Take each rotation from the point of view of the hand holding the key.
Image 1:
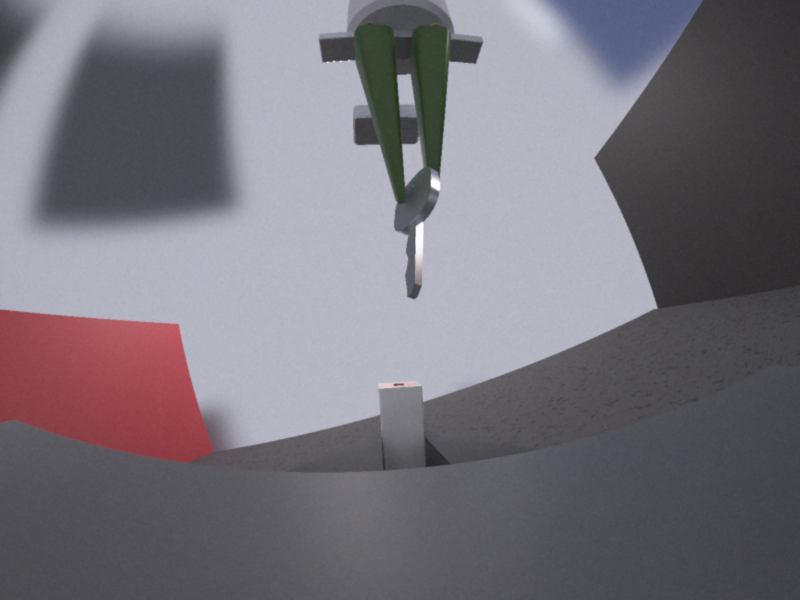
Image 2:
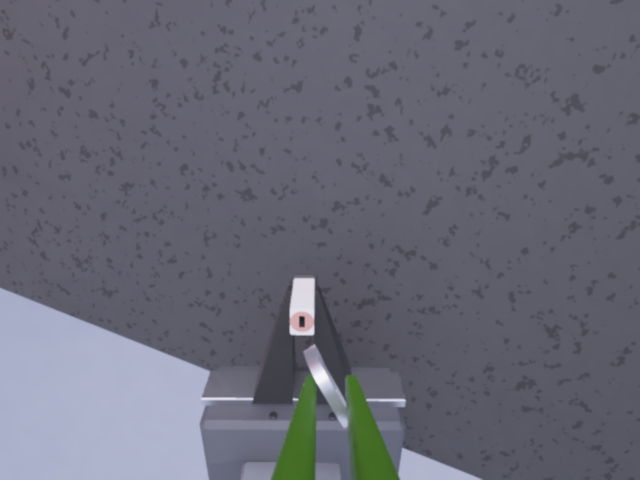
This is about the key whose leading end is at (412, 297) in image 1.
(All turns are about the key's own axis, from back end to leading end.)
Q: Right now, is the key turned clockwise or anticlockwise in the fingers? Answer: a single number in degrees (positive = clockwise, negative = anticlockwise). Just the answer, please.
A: -30
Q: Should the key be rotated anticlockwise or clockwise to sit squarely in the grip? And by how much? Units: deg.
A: Clockwise, 30 degrees
